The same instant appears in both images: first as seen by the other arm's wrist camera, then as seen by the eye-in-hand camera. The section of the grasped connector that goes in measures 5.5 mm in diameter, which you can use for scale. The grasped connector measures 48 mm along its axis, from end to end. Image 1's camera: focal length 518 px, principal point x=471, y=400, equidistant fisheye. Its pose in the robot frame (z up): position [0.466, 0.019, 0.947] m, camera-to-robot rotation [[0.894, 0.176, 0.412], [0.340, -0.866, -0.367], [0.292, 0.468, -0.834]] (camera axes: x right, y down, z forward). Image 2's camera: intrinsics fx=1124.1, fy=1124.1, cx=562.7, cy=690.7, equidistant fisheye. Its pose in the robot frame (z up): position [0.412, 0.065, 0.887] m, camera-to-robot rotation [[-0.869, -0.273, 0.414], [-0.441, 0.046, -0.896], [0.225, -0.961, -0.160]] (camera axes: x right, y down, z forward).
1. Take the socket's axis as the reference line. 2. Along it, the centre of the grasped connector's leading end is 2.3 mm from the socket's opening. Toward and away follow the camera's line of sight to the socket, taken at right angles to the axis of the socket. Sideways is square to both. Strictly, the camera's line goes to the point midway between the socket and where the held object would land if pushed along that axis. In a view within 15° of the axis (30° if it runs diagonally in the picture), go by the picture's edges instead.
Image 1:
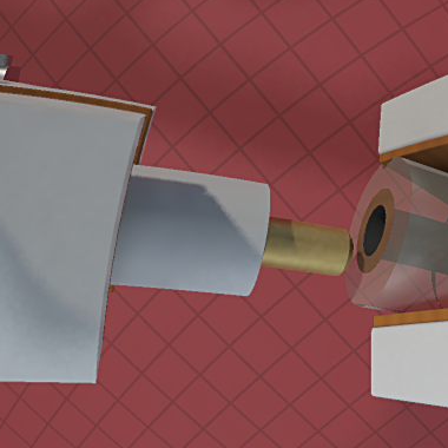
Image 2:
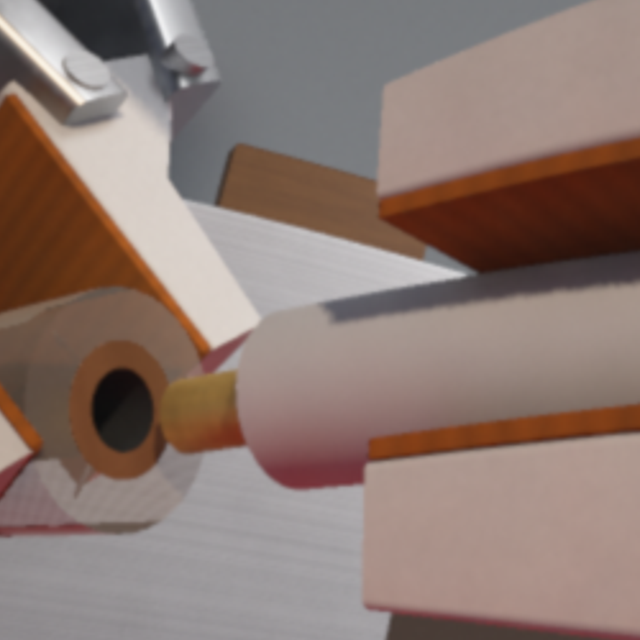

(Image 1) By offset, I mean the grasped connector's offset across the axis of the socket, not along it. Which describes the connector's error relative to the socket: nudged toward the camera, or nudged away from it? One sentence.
It's nudged away from the camera.

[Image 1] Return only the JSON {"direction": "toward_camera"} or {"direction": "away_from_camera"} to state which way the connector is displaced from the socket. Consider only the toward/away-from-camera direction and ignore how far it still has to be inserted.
{"direction": "away_from_camera"}

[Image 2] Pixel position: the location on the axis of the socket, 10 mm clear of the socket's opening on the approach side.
x=221, y=398

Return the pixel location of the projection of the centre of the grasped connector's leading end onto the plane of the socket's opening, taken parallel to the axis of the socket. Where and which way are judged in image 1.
x=364, y=257

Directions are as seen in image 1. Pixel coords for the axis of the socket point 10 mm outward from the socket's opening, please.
x=291, y=211

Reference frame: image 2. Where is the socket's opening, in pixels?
x=122, y=410

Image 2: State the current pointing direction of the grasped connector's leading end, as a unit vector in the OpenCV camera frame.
[-0.91, -0.03, 0.41]

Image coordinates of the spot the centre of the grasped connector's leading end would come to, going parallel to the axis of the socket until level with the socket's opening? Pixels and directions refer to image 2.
x=156, y=420

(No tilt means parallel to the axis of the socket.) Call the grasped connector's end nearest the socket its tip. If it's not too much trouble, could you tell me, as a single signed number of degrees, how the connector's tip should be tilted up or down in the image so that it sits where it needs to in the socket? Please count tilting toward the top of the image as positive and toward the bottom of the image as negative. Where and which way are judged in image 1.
-2°

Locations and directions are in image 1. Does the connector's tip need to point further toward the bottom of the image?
Yes

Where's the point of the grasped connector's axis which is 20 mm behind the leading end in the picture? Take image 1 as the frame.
x=173, y=229

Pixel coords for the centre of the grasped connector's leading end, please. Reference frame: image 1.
x=346, y=253

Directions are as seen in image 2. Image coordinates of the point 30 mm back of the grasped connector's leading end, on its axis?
x=553, y=367

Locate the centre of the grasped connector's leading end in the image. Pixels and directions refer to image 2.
x=177, y=418

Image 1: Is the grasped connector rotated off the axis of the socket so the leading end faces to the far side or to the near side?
Far side

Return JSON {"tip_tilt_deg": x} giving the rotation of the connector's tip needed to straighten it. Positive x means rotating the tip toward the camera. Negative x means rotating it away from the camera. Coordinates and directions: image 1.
{"tip_tilt_deg": 3}

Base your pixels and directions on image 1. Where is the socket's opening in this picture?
x=374, y=230

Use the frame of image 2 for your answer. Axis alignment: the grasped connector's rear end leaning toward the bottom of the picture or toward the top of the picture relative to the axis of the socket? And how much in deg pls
Up, 3 deg

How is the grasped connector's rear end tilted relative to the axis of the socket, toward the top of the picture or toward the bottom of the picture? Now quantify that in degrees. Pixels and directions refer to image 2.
Up, 3 deg
